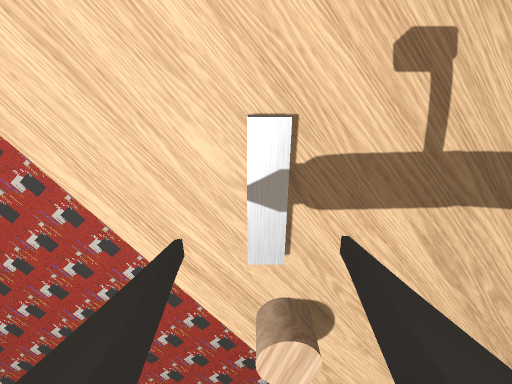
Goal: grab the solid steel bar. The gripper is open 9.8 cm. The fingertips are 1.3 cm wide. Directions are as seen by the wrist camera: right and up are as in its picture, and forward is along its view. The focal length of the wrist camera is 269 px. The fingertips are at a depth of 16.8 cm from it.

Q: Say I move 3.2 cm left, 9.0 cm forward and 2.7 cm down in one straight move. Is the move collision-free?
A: Yes

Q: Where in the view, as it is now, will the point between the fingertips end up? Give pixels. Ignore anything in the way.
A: (226, 255)

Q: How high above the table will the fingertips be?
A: 3.2 cm

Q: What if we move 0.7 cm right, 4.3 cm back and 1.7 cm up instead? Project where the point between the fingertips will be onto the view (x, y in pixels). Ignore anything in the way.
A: (277, 227)

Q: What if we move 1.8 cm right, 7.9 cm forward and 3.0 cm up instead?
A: (279, 196)

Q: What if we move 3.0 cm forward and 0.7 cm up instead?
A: (260, 228)

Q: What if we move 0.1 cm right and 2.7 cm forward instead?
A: (262, 238)

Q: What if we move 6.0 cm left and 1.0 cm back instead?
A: (159, 249)

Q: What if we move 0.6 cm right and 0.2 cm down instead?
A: (271, 248)

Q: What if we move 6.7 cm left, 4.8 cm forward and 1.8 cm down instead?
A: (176, 256)
